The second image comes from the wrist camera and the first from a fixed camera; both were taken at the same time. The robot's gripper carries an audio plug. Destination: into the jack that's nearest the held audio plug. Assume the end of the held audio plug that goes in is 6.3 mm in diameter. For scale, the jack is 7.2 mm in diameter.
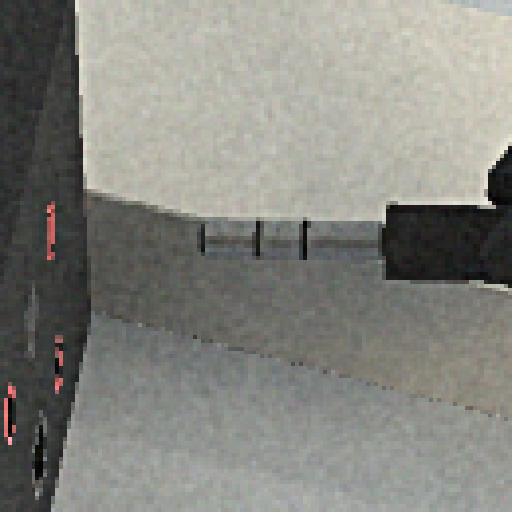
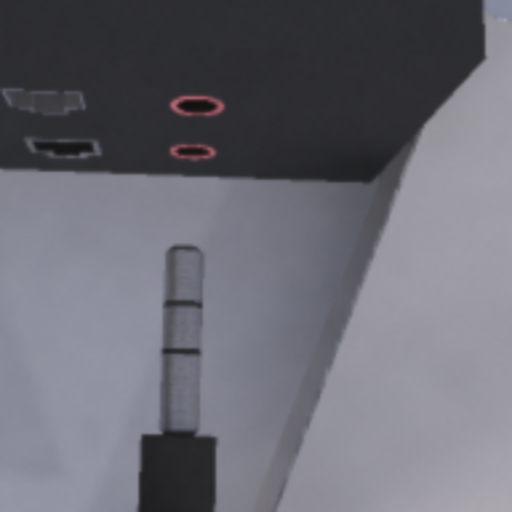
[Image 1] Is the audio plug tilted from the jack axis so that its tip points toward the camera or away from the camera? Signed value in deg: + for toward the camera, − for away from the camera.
0

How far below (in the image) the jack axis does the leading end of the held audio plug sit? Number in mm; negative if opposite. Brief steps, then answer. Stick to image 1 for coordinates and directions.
Tip at (200, 237), jack at (50, 231)
Gap along the axis ≈ 24.7 mm
Pushed straight in, it lands at (49, 233)
Its miss has a component of 1.6 px down in the image
Scale that way ≈ 6.32 px/mm
Offset = 1.6 / 6.32 = 0.3 mm
So: 0.3

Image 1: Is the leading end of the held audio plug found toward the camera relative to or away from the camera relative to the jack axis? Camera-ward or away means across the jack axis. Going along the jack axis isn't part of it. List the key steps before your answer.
Image 1: tip at (200, 237), jack at (50, 231)
Image 2: tip at (184, 247), jack at (197, 106)
Let g be the gap along the axis, d the offset away from image 1's camera, and s the offset downward in image 1
s ≈ 0.3 mm
In image 1 it looks 24.3 mm out along the axis: 0.99 g + 0.13 d = 24.3
In image 2 it looks -1.4 mm across the axis (right is positive): 0.83 d - 0.55 s = -1.4
Solving: g = 24.7 mm, d = -1.5 mm
So: toward
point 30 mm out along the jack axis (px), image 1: (234, 236)
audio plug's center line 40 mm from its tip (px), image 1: (448, 243)
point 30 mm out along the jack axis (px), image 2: (192, 280)
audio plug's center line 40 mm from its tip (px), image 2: (176, 502)
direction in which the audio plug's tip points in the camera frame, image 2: [0.03, -0.98, 0.19]
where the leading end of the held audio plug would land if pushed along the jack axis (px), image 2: (189, 104)
